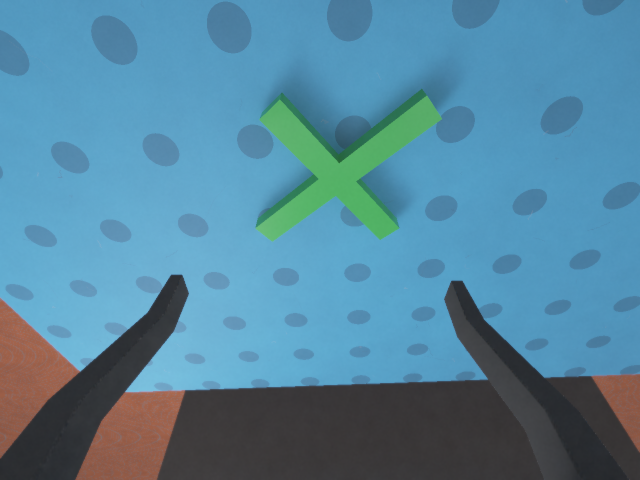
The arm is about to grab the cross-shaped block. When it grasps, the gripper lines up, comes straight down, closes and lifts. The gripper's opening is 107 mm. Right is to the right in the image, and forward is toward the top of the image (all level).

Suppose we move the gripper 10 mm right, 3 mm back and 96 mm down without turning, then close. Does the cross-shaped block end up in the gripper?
Yes.

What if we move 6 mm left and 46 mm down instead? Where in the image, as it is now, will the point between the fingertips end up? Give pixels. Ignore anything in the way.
[307, 220]
